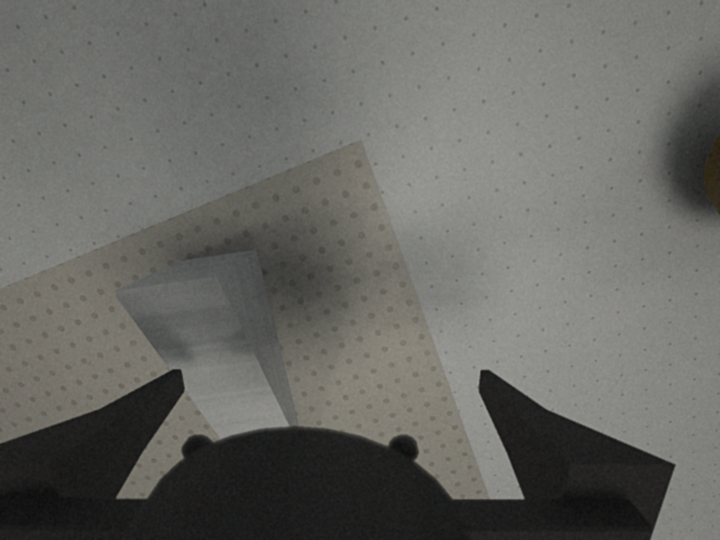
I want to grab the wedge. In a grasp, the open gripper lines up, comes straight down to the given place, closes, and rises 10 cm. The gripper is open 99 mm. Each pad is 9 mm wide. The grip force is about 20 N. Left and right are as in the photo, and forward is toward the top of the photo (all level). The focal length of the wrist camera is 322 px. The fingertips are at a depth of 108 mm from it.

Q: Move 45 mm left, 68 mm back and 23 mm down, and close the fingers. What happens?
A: The fingers miss it, and close on air.

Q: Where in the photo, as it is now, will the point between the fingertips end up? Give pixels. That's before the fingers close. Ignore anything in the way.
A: [241, 477]
